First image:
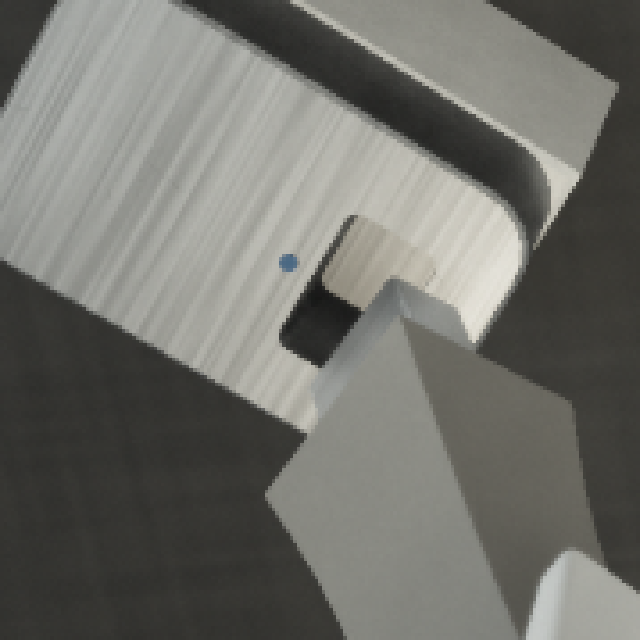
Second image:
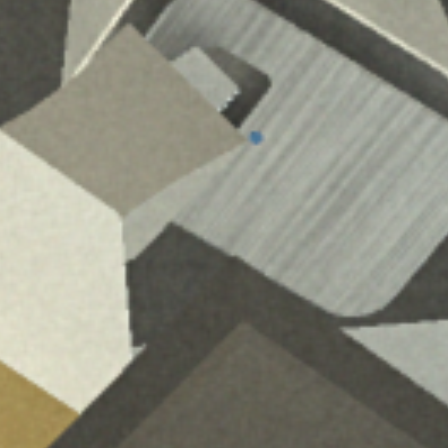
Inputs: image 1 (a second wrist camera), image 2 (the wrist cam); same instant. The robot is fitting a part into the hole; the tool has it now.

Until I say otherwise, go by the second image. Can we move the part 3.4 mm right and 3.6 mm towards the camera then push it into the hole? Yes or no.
No. That move goes the wrong way. Tilt the part's rear end 19.8 deg right and 13.6 deg away from the camera, pivoting on its tip. Roll it 5.7 deg counterclockwise, as seen from its rear end. Shift the part 3.4 mm right and 3.6 mm away from the camera. Then push it straight in.
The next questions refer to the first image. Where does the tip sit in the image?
[382, 346]
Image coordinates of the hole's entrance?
[356, 301]
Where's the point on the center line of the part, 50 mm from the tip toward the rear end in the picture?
[488, 627]
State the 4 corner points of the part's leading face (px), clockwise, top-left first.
[390, 274], [455, 308], [375, 415], [310, 384]
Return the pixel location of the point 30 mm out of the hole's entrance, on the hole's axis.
[288, 402]
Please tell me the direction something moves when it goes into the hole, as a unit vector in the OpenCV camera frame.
[0.00, -0.35, 0.94]
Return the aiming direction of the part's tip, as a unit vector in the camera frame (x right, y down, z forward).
[-0.36, -0.50, 0.79]
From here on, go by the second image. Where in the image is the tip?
[184, 104]
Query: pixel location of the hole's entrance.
[208, 108]
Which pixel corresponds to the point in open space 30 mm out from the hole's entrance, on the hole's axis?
[218, 213]
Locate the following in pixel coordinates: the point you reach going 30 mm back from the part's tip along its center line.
[104, 161]
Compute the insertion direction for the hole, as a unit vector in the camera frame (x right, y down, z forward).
[0.01, -0.35, 0.94]
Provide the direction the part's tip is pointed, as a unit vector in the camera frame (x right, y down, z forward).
[0.36, -0.14, 0.92]
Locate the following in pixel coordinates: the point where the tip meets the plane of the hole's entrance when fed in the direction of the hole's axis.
[183, 88]
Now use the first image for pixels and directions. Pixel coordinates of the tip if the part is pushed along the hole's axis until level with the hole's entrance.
[392, 330]
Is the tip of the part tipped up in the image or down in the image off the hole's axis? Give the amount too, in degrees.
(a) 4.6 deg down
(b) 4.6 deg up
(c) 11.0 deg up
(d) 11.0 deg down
c
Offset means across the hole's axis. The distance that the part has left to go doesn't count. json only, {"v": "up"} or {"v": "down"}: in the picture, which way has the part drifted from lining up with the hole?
{"v": "down"}
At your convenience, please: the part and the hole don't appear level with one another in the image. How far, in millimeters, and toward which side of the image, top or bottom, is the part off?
Toward the bottom, 3.3 mm
